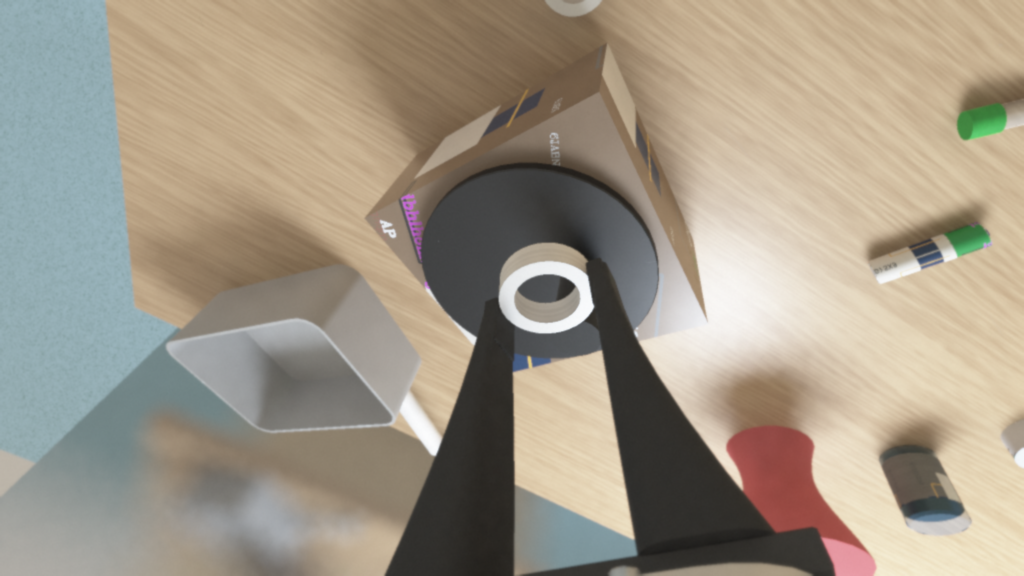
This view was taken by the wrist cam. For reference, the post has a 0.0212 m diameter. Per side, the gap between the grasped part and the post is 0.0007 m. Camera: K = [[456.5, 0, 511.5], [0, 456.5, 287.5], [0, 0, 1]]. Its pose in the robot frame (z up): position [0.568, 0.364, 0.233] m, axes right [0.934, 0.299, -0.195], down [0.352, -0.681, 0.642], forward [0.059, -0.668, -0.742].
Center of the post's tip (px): (575, 338)
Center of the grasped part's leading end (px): (545, 279)
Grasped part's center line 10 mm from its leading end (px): (547, 298)
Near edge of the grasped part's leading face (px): (550, 242)
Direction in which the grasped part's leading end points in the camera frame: [0.01, -0.66, 0.76]
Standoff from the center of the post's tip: 5.4 mm
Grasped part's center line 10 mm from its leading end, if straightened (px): (541, 298)
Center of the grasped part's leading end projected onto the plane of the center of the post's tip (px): (547, 270)
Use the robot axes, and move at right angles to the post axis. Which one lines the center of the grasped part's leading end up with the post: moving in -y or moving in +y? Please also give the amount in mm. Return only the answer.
-y, 27.9 mm
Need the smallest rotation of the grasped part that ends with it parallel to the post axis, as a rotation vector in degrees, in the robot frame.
[3, -10, 0]
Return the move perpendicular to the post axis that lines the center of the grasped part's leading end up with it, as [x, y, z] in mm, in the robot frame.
[22.5, -27.9, 0.0]
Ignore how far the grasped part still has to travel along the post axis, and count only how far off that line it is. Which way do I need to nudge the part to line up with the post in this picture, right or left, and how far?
Right, 14.6 mm
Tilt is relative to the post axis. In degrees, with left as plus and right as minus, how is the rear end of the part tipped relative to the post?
-10.4°
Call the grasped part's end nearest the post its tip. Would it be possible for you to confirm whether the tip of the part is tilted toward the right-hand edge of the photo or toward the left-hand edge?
It is tilted toward the left-hand edge.
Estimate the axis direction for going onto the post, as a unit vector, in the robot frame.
[0.00, 0.00, -1.00]
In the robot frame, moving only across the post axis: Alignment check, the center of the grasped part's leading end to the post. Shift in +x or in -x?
+x
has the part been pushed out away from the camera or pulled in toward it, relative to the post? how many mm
pulled in toward the camera, 32.7 mm
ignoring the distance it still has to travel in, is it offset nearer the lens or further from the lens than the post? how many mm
nearer the lens, 32.7 mm
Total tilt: 10.4°
